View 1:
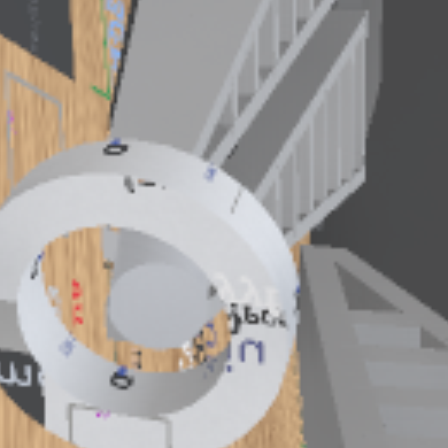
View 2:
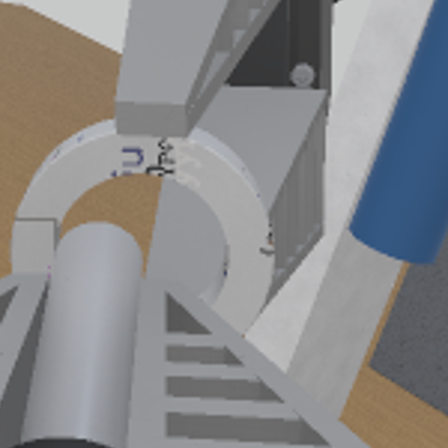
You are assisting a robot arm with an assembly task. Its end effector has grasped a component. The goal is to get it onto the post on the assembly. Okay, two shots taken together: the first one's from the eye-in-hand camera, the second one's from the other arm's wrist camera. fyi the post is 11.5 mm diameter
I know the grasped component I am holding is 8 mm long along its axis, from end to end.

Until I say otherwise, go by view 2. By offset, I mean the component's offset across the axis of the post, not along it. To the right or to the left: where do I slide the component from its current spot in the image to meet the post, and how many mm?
To the left, 6 mm

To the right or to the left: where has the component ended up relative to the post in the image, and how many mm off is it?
To the right, 6 mm

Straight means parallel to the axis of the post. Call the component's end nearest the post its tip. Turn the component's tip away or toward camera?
away

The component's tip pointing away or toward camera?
toward

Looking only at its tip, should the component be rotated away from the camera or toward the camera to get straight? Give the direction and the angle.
Away from the camera, 11°

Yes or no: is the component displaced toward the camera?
No
